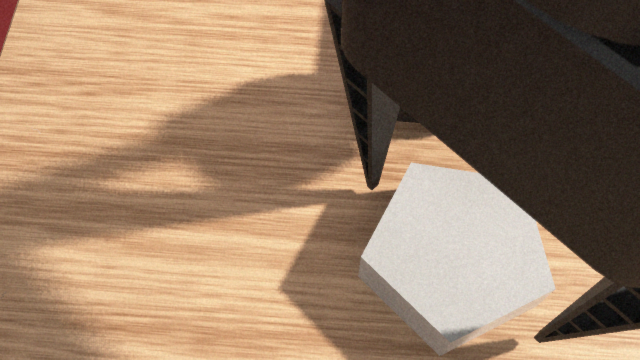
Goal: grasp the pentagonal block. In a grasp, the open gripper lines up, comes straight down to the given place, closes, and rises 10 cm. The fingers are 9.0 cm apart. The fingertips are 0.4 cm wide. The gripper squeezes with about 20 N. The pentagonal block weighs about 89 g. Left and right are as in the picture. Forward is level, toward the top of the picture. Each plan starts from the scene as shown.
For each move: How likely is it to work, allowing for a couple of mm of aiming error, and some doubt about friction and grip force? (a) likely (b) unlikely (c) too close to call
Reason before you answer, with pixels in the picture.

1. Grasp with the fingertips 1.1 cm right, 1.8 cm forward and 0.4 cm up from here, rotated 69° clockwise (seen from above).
Open fingertips: (437, 308) and (508, 131)
Their height above the table: 1.1 cm
Way in: a finger hits the pentagonal block at (448, 301).
Answer: b

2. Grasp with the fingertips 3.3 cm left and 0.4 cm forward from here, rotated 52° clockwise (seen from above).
Open fingertips: (362, 354) and (383, 154)
Their height above the table: 0.7 cm
Way in: clear.
The fingers overlap it by 1.9 cm from their tips.
They meet a corner or a slope.
That's too steep for friction to hold.
Answer: b

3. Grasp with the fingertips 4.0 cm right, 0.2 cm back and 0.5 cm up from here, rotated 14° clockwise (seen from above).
Open fingertips: (487, 172) and (623, 352)
Their height above the table: 1.2 cm
Way in: clear.
The fingers overlap it by 1.4 cm from their tips.
They only catch its edge, so the first finger pushes it aside.
Answer: b

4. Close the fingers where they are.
Open fingertips: (375, 187) and (536, 334)
Their height above the table: 0.7 cm
Way in: clear.
The fingers overlap it by 1.9 cm from their tips.
Width at the pads: 6.9 cm
Once gripped, the pads press on it about 20° from head-on.
Weight: about 89 g
Center of mass: (454, 253), 0.2 cm horizontally from the middle of where it's gripped
The pads can hold that.
Answer: a

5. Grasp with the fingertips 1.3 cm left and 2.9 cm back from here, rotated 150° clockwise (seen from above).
Open fingertips: (318, 296) and (536, 356)
Their height above the table: 0.7 cm
Way in: clear.
The fingers overlap it by 1.9 cm from their tips.
They meet a corner or a slope.
That's too steep for friction to hold.
Answer: b

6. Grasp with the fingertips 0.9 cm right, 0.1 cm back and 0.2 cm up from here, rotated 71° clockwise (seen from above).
Open fingertips: (432, 354) and (512, 171)
Their height above the table: 0.9 cm
Way in: clear.
The fingers overlap it by 1.7 cm from their tips.
Width at the pads: 7.5 cm
Once gripped, the pads press on it about 10° from head-on.
Weight: about 89 g
Center of mass: (454, 253), 0.8 cm horizontally from the middle of where it's gripped
The pads can hold that.
Answer: a

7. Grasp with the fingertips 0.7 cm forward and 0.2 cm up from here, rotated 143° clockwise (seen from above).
Open fingertips: (347, 223) and (560, 255)
Their height above the table: 1.0 cm
Way in: clear.
The fingers overlap it by 1.7 cm from their tips.
Width at the pads: 6.4 cm
Once gripped, the pads press on it about 20° from head-on.
Weight: about 89 g
Center of mass: (454, 253), 0.8 cm horizontally from the middle of where it's gripped
The pads can hold that.
Answer: a
